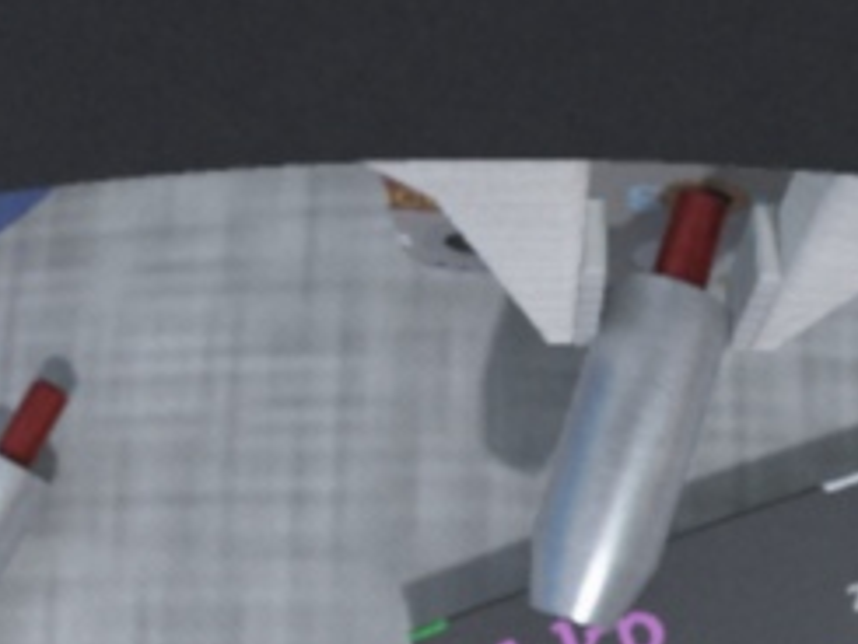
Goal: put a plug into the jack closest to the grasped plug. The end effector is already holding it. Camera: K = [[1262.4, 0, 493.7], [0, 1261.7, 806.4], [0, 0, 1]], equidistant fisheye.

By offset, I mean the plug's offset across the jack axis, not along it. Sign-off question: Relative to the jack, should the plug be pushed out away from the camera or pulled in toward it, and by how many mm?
Out away from the camera, 4 mm
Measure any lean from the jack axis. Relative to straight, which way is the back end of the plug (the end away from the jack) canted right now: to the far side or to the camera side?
Far side
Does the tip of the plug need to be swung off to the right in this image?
No.
